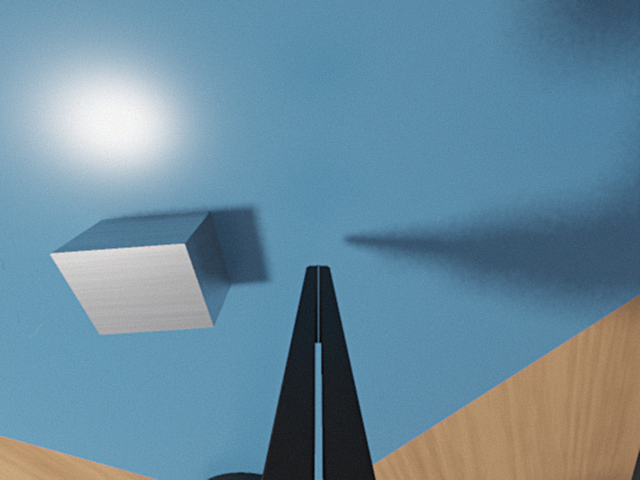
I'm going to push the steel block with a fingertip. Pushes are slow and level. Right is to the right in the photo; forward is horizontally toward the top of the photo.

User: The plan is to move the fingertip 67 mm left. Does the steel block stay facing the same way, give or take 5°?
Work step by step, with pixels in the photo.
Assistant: The push goes from (318, 268) to (164, 269).
In the photo, it goes mostly left.
The center of mass is at (156, 271). Projected to the push's height, it's at (148, 281).
The push's line passes above the center of mass.
Pushing left, above the center of mass, turns it counterclockwise.
Answer: No
